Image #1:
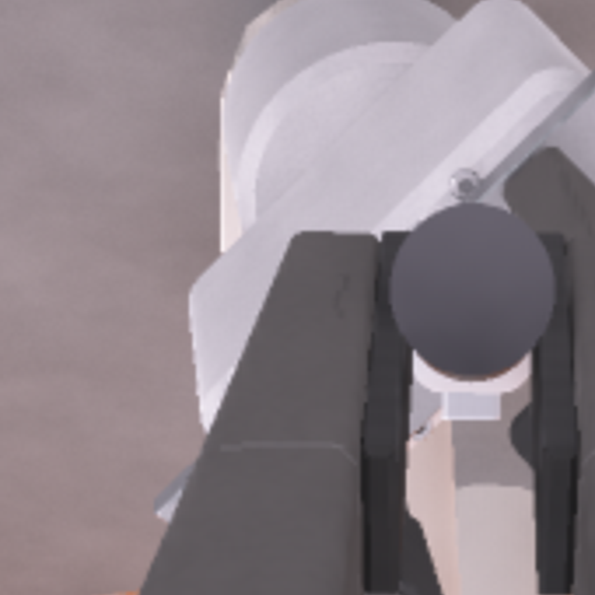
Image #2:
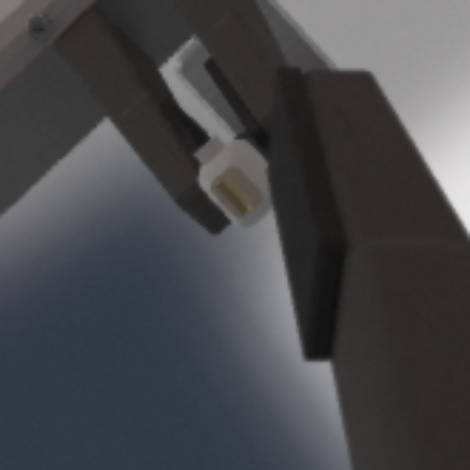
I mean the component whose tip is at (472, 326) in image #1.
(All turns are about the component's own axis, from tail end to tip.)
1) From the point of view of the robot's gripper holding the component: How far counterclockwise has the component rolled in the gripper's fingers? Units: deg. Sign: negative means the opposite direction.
0
